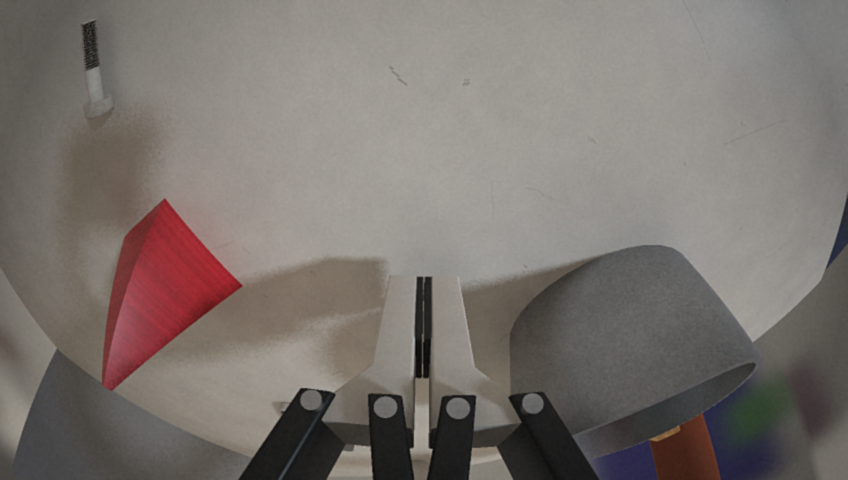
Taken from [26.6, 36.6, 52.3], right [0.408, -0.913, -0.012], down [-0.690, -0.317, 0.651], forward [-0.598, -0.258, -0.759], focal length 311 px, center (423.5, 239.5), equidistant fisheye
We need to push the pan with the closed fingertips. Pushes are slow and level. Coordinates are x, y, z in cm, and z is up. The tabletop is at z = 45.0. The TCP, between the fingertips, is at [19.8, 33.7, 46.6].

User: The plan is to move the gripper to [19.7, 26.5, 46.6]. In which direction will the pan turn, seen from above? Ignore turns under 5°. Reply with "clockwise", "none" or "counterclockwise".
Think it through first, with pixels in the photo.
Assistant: The push goes from [423, 302] to [581, 344].
In the photo, it goes mostly right.
The center of mass is at [624, 366]. Projected to the push's height, it's at [620, 352].
The push's line passes through the center of mass.
Pushing right, through the center of mass, slides it with almost no turn.
Answer: none

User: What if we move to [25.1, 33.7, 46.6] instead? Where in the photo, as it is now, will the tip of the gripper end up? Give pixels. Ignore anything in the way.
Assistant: [526, 156]

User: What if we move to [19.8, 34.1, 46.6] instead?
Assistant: [411, 299]

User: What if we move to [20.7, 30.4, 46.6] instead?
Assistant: [527, 311]

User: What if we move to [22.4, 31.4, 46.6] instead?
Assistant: [536, 270]

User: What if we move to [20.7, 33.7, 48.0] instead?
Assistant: [437, 328]

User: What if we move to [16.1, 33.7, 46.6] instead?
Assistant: [384, 355]
